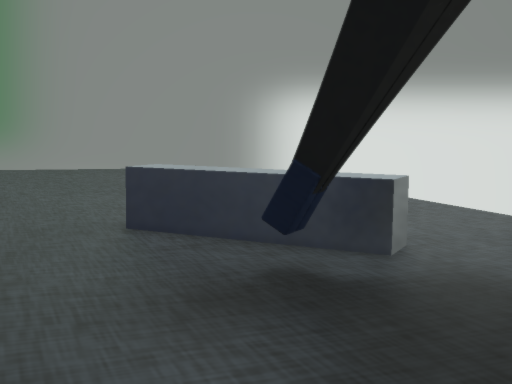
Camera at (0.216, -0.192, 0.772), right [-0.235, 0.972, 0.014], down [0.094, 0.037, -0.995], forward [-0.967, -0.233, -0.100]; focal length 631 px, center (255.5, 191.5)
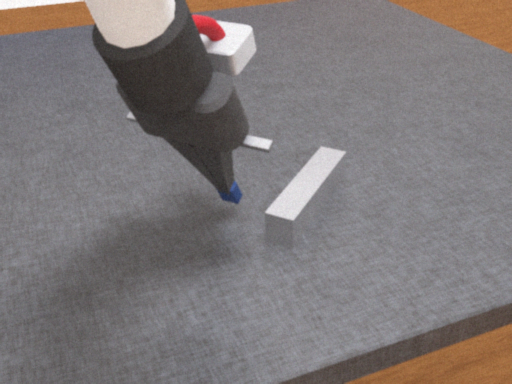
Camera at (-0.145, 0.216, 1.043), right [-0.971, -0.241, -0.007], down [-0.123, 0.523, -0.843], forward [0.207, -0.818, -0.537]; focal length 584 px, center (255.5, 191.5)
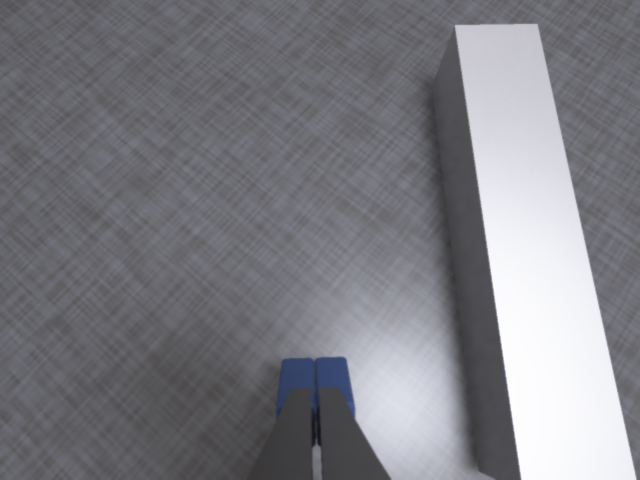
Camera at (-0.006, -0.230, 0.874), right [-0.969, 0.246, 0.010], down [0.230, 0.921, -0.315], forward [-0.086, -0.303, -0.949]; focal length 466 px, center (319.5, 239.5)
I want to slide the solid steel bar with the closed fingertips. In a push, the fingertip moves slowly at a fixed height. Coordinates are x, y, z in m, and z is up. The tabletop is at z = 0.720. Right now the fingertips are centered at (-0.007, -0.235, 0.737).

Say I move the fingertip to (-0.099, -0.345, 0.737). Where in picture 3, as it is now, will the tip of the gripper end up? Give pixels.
(482, 12)

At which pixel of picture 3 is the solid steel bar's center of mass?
(509, 237)

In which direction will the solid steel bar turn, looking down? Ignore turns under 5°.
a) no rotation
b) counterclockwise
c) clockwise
c

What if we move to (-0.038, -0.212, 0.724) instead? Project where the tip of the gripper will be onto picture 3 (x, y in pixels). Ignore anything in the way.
(432, 431)
